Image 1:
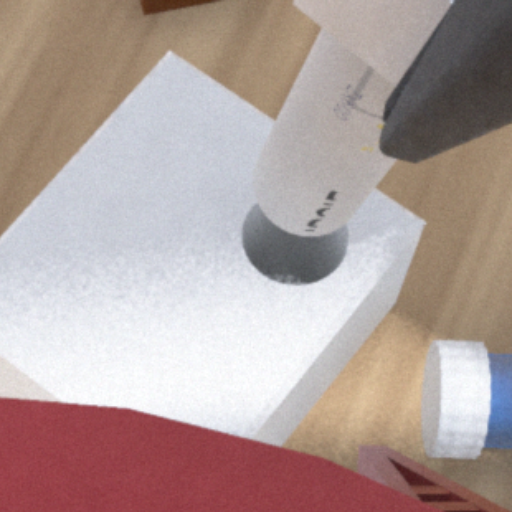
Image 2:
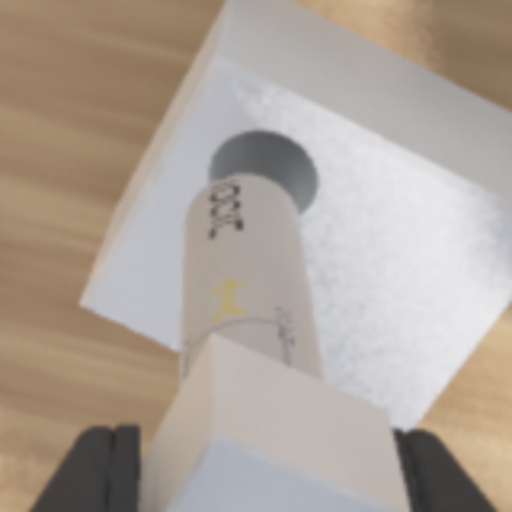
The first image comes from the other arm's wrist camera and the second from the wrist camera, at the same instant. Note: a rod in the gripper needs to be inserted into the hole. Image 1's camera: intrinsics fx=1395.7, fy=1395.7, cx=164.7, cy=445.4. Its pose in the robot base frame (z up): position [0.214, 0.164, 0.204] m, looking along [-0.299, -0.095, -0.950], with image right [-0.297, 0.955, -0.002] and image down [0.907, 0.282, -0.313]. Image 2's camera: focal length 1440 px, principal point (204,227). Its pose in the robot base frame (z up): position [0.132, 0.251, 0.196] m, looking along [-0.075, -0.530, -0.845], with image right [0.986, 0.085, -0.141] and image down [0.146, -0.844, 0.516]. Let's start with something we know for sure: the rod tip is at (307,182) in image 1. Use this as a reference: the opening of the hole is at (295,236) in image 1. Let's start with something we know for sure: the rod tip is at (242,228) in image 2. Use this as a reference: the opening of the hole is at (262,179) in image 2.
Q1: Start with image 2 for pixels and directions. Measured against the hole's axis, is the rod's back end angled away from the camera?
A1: No
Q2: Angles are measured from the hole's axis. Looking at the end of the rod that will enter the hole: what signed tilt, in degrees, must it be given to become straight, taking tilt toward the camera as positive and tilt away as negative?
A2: 10°
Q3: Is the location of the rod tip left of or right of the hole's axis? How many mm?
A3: Left, 1 mm
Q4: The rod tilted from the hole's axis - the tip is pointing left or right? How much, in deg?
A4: Left, 6°
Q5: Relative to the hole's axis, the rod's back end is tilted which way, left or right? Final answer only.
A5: Right
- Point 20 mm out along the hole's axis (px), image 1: (309,163)
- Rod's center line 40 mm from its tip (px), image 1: (390,51)
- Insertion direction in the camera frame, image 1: [0.00, 0.31, 0.95]
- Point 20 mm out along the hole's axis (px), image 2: (245,259)
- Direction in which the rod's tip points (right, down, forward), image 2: [0.00, -0.39, 0.92]
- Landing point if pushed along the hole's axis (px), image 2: (253,177)
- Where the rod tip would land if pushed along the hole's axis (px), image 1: (298,229)
